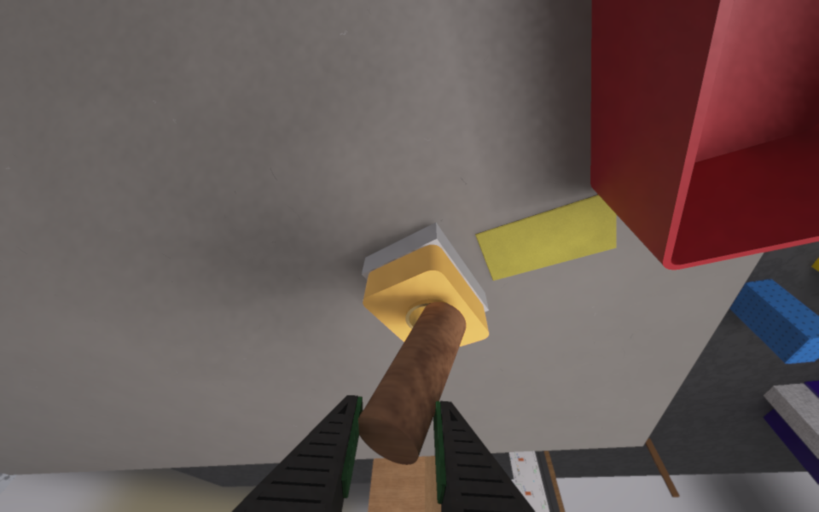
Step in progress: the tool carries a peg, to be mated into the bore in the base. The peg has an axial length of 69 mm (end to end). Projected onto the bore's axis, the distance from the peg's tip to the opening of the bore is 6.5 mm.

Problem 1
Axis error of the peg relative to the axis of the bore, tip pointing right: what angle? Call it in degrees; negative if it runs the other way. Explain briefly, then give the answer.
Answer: Tip at (443, 320)
50 mm back along its center line: (406, 397)
If it were straight, that would be at (449, 419)
The difference has a component of 41.5 px left
At about 2.41 px/mm, that's 41.5 / 2.41 = 17.2 mm
Its tail end leans asin(17.2 / 50) = 20° that way, so its tip points right
So: 20

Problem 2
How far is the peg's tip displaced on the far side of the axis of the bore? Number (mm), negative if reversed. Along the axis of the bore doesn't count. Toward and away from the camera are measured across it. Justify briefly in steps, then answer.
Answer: Tip at (443, 320), bore at (430, 319)
Gap along the axis ≈ 6.5 mm
Pushed straight in, it lands at (443, 311)
Its miss has a component of 8.0 px toward the camera
Scale that way ≈ 1.08 px/mm
Offset = 8.0 / 1.08 = 7.4 mm
So: -7.4

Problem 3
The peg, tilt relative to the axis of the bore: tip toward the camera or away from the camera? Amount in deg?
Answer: 13° away
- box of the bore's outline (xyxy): [409, 305, 453, 332]
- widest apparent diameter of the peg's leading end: 47 px
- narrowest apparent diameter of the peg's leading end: 33 px
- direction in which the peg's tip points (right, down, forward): [0.40, -0.45, 0.80]
